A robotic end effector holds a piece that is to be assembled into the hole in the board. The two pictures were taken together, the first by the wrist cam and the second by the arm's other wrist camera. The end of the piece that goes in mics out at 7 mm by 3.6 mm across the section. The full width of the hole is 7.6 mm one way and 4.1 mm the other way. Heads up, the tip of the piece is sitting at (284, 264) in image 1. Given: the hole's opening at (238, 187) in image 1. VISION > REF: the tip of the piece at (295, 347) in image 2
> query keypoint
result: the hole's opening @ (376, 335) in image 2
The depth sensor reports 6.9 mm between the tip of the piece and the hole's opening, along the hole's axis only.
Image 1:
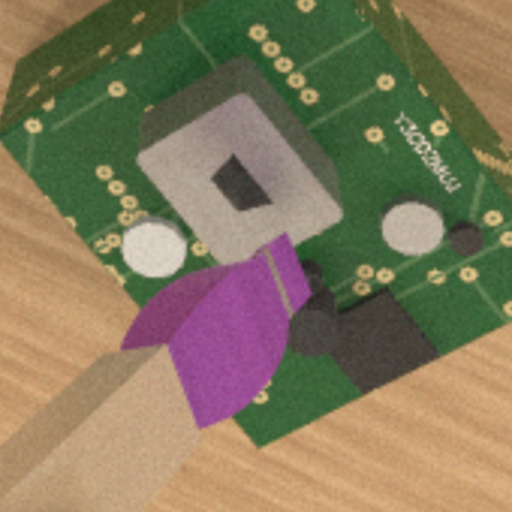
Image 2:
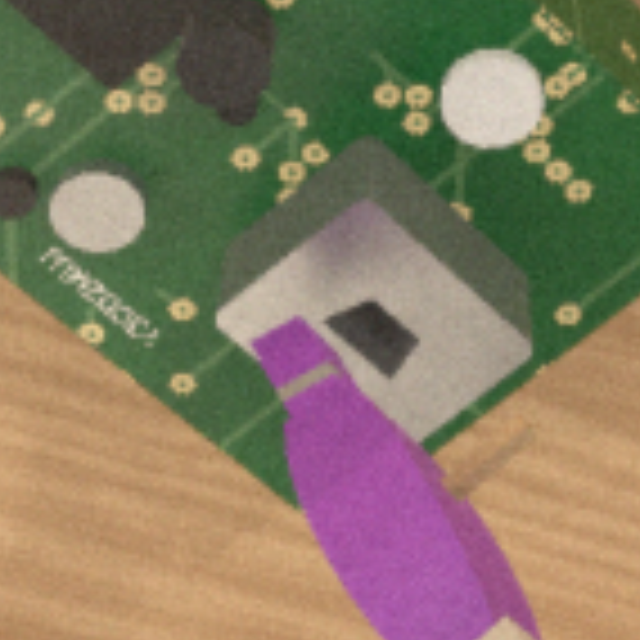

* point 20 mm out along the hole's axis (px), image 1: (239, 302)
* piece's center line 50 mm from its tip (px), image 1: (39, 509)
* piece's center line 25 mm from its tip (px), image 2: (449, 609)
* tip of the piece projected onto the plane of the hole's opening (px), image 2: (301, 288)
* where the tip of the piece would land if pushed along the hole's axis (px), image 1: (282, 226)
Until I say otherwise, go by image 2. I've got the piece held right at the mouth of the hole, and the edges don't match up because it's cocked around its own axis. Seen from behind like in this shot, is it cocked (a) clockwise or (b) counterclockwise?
a
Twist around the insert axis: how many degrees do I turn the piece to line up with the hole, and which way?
10°, counterclockwise
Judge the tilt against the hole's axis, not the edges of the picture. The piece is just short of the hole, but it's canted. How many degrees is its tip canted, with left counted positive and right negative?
+26°
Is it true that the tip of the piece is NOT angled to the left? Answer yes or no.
no
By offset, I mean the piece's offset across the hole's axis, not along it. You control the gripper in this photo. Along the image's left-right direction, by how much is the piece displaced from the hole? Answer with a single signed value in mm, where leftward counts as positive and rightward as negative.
+6 mm
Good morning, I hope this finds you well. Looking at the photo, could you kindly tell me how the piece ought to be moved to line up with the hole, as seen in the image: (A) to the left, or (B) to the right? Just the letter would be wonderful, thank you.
B
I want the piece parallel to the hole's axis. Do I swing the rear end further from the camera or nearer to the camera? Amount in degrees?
nearer, 6°
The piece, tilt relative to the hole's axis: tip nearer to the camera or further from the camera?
nearer
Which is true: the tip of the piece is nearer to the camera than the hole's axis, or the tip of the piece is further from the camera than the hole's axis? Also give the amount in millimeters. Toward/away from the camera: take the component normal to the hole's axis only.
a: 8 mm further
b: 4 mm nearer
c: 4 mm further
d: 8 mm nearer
b
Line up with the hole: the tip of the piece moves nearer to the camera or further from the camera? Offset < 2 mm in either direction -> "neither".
further
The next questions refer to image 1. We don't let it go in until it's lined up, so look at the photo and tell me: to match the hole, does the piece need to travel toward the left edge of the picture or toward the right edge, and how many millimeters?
Toward the left edge, 5 mm
